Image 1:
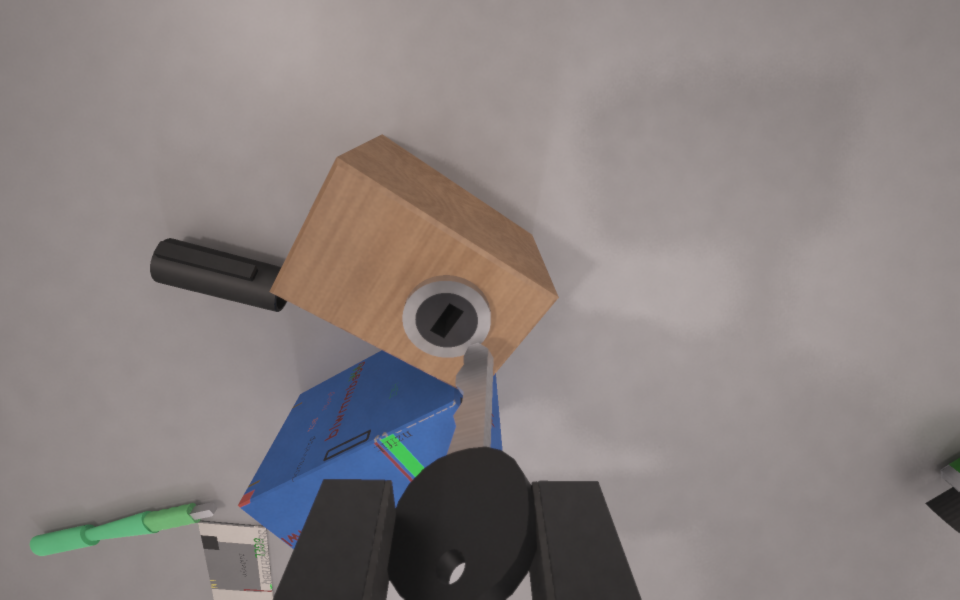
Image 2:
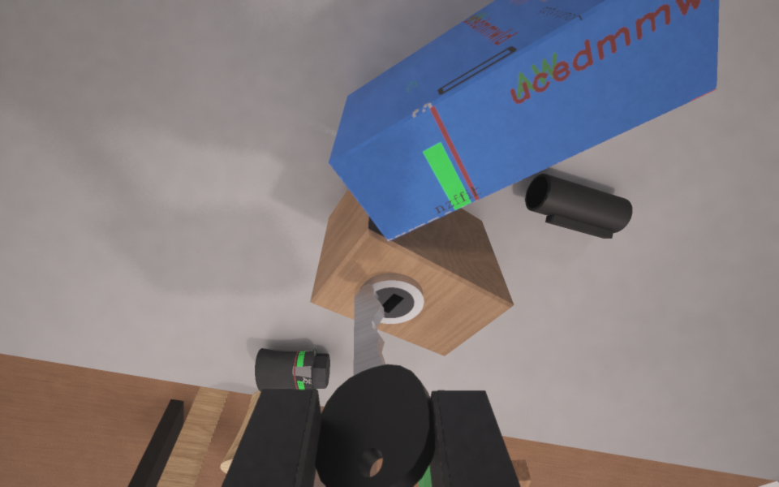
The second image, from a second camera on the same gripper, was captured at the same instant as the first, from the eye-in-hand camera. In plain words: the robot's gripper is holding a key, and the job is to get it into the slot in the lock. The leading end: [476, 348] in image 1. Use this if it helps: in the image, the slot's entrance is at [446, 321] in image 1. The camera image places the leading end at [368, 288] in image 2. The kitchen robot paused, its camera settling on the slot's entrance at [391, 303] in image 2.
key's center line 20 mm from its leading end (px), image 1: [469, 423]
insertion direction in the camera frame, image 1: [-0.02, -0.45, 0.89]
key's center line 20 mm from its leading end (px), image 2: [371, 348]
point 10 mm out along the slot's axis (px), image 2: [391, 333]
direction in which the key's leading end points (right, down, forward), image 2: [-0.08, -0.53, 0.84]
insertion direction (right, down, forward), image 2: [-0.01, -0.63, 0.77]
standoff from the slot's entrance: 0.4 mm
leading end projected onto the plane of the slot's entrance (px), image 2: [368, 287]
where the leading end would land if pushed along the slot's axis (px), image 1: [476, 347]
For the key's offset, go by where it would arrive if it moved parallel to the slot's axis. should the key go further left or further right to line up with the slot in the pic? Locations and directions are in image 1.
further left
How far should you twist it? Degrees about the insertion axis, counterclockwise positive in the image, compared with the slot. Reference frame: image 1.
+32
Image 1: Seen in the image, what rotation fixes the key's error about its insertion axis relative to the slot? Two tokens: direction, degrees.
anticlockwise 32
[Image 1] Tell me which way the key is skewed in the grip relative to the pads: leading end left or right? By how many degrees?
4 degrees right
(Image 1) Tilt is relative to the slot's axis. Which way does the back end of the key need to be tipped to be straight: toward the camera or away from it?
The back end needs to be tipped toward the camera.
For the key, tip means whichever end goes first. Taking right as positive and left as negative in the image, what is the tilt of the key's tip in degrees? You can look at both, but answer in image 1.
4°
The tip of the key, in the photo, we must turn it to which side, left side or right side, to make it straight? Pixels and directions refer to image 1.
left
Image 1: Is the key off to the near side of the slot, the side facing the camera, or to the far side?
far
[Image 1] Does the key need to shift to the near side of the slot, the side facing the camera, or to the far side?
near
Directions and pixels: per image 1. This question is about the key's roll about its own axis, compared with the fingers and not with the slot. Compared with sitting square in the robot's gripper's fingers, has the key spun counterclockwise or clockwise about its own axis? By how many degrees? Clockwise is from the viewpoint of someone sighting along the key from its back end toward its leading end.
27 degrees counterclockwise
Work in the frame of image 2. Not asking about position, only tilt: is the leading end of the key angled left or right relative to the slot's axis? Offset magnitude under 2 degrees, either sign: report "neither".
left
